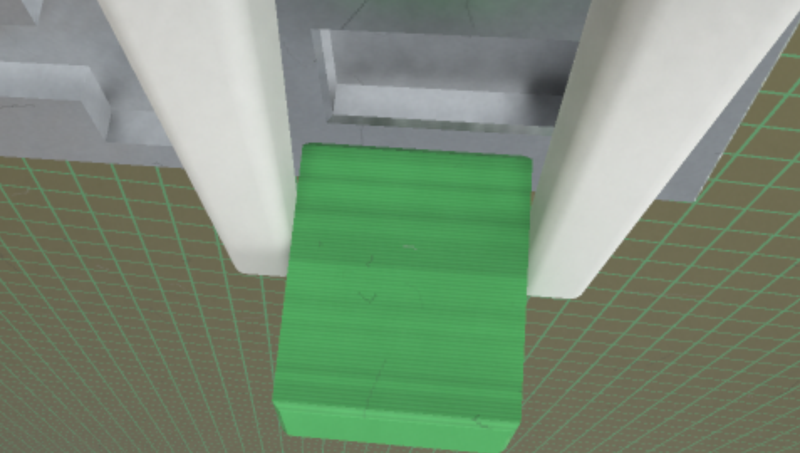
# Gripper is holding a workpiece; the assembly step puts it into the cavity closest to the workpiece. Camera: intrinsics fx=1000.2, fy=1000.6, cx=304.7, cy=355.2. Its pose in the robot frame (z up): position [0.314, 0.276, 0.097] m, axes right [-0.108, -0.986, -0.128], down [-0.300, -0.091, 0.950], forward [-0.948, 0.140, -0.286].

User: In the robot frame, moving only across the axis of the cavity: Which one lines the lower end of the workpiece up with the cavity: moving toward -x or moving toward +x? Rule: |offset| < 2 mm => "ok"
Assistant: ok
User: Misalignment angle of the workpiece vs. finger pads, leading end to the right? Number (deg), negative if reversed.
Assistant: 0
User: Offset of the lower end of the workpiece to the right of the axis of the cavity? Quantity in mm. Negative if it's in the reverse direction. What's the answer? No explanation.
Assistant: -3.5
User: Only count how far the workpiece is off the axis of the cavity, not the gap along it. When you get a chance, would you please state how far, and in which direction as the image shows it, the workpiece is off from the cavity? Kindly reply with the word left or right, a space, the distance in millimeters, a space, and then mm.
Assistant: left 3.5 mm
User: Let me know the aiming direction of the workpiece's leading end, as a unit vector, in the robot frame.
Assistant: [0.00, 0.02, -1.00]
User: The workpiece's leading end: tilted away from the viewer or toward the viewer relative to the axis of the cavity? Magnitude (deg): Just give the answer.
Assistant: 0°
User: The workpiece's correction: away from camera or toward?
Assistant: Toward the camera.
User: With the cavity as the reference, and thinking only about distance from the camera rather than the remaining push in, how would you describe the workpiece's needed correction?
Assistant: Closer to the camera
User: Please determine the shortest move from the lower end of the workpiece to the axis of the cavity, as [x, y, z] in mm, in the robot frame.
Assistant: [0.8, -3.5, 0.0]
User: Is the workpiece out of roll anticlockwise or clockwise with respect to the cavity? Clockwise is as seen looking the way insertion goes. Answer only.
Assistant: clockwise
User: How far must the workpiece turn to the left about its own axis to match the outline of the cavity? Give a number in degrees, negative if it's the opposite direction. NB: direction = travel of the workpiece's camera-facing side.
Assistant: 2
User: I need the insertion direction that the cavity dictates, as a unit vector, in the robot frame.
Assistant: [0.00, 0.00, -1.00]
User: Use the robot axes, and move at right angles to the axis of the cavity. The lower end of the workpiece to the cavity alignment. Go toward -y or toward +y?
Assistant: -y
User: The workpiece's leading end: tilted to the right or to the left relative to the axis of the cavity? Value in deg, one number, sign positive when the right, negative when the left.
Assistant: -1
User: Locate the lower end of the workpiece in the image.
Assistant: (414, 172)
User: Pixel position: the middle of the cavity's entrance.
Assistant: (454, 86)
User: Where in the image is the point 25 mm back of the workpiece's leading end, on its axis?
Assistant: (396, 390)
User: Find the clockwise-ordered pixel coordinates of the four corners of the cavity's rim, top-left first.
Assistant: (318, 33), (602, 46), (576, 134), (332, 119)
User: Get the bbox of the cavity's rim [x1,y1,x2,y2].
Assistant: [318, 33, 602, 134]
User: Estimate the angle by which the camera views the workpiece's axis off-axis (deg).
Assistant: 62°
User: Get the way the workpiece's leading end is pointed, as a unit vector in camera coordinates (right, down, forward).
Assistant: [0.11, -0.95, 0.29]
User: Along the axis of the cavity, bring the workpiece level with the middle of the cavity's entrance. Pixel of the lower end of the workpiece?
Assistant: (423, 88)
